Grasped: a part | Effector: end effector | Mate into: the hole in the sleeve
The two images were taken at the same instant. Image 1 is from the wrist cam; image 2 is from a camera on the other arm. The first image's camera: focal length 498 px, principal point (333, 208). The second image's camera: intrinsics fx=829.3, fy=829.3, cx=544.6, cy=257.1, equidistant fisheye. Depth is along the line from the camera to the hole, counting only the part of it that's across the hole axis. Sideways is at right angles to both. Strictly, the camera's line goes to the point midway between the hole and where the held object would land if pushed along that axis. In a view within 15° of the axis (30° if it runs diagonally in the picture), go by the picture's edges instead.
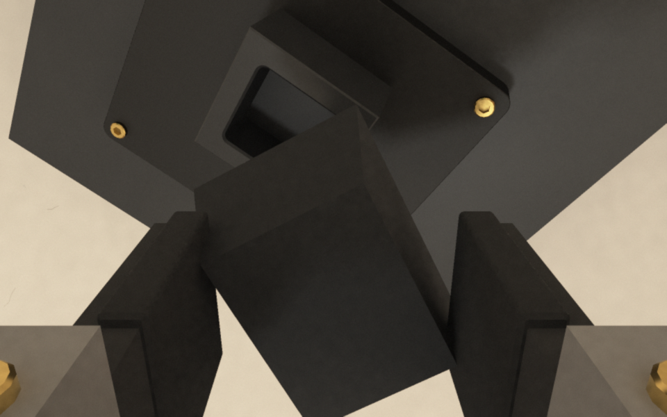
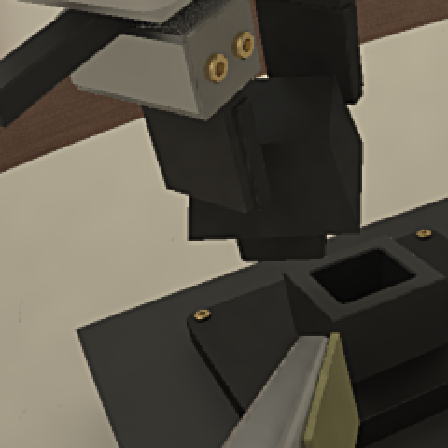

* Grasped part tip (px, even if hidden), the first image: (326, 218)
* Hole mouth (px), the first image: (280, 130)
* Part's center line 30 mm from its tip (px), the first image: (332, 284)
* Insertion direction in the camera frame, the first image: [0.24, -0.52, 0.82]
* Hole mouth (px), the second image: (361, 273)
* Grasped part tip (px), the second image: (286, 230)
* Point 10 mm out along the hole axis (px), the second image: (356, 241)
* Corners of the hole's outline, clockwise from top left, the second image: (308, 271), (378, 246), (417, 275), (342, 304)
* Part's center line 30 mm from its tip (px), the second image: (270, 142)
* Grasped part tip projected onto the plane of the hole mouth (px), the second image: (299, 297)
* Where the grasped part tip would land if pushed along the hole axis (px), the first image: (346, 174)
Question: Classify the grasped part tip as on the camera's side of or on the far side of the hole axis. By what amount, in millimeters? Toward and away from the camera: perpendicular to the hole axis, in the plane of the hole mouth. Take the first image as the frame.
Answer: Far side, 0.2 mm
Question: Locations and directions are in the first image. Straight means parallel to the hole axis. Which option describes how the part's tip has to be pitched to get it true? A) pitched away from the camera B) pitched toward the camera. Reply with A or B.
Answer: B
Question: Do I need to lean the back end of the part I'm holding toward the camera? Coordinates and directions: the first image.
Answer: No.
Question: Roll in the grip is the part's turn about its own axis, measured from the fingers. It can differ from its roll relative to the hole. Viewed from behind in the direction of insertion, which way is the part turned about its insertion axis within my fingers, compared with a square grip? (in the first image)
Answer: Anticlockwise
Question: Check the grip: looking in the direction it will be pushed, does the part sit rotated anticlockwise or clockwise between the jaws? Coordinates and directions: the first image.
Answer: It sits rotated anticlockwise between the jaws.
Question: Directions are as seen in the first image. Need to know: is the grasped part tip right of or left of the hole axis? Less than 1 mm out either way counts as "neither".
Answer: Right
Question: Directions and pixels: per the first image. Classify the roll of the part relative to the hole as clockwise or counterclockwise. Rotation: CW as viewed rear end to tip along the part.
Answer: Clockwise
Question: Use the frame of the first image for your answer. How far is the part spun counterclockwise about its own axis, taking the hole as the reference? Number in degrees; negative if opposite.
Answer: -30
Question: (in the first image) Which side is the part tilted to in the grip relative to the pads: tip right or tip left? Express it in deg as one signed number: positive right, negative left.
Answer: -3
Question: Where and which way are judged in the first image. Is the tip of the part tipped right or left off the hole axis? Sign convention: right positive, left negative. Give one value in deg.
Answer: -7
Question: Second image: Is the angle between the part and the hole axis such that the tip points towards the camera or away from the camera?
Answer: Away
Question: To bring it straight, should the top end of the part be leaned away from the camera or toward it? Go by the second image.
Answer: Lean it 21 degrees away from the camera.
